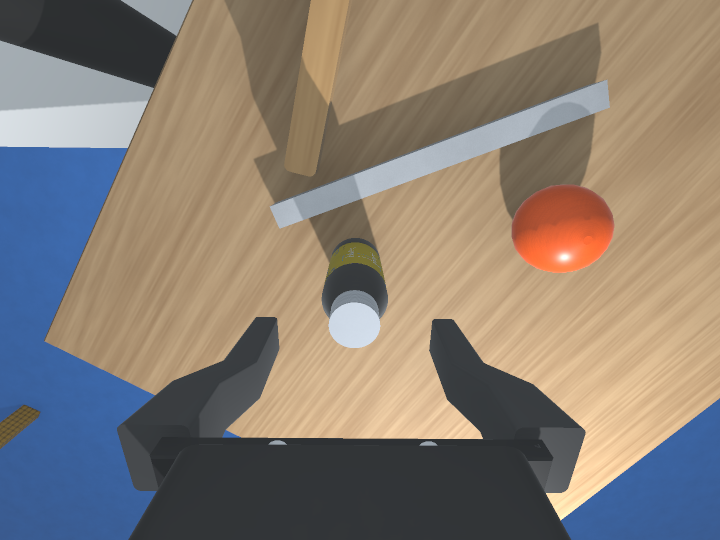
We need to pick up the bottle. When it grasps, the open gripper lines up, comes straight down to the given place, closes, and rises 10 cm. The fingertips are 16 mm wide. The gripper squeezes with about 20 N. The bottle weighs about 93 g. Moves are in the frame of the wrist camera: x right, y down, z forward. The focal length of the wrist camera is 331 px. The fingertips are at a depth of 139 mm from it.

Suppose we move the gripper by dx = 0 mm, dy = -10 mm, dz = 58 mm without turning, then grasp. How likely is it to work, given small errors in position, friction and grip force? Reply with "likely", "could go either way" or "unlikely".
likely

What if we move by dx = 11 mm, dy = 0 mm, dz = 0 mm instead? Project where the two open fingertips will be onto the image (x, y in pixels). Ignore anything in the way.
(304, 334) and (456, 335)

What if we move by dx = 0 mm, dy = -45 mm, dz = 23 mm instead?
(290, 233) and (420, 235)

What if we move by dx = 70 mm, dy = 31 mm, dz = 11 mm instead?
(438, 398) and (578, 399)

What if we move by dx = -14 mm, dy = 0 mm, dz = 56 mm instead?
(278, 315) and (387, 317)

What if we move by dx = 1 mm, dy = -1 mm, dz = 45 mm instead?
(300, 316) and (415, 317)

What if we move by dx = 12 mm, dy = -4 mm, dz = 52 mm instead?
(321, 310) and (432, 311)

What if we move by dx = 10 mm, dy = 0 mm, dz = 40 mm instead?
(315, 319) and (433, 321)

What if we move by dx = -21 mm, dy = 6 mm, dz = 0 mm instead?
(227, 347) and (380, 349)
